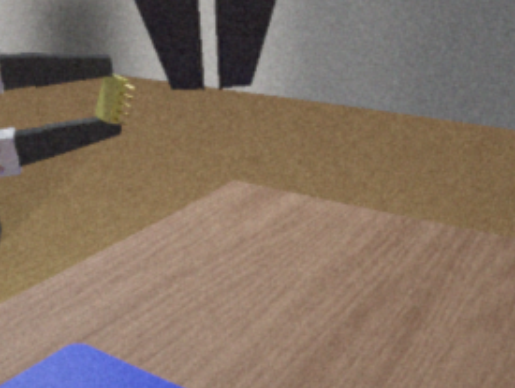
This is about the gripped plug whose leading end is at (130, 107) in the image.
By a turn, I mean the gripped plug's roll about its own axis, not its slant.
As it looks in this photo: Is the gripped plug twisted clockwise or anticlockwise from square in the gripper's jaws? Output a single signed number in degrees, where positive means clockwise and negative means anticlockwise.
+24
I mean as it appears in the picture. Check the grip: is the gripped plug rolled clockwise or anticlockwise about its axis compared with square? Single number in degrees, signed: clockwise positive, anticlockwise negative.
+24
